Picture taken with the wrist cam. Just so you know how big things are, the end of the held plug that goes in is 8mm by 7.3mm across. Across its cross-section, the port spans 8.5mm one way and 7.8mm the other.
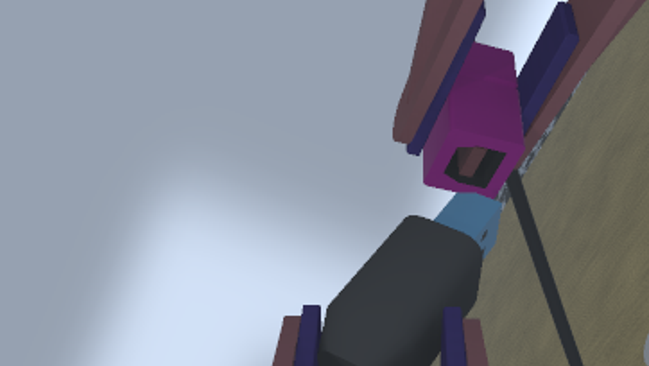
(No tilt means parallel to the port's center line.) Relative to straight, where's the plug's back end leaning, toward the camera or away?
It's leaning toward the camera.
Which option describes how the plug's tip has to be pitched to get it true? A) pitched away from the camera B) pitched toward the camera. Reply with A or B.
B
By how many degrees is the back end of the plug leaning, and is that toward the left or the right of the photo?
28°, toward the left.
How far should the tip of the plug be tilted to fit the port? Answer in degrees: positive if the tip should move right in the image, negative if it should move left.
-28°
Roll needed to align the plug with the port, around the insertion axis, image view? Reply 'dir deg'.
cw 18
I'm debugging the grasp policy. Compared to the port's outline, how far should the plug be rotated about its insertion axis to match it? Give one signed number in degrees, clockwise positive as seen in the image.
18°
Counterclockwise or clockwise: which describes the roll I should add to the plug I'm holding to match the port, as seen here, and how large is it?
Clockwise, 18°.
